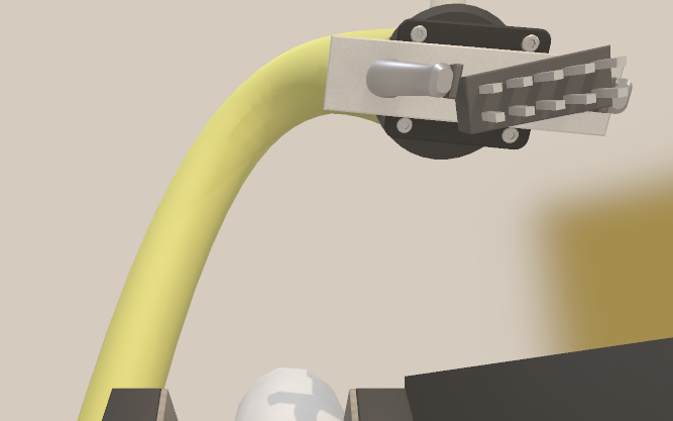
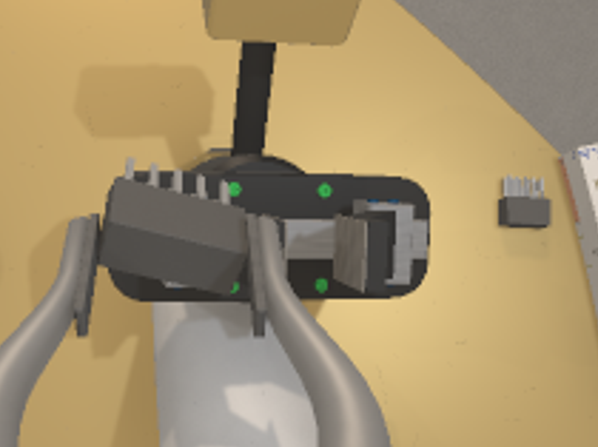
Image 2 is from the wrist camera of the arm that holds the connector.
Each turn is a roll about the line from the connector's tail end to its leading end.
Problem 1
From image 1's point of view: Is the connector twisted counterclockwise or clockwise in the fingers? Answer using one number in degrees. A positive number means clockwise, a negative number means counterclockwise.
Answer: -17
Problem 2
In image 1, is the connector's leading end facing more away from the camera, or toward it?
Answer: Toward
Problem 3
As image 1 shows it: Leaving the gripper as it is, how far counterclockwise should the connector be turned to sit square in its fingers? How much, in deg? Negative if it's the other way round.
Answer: -17
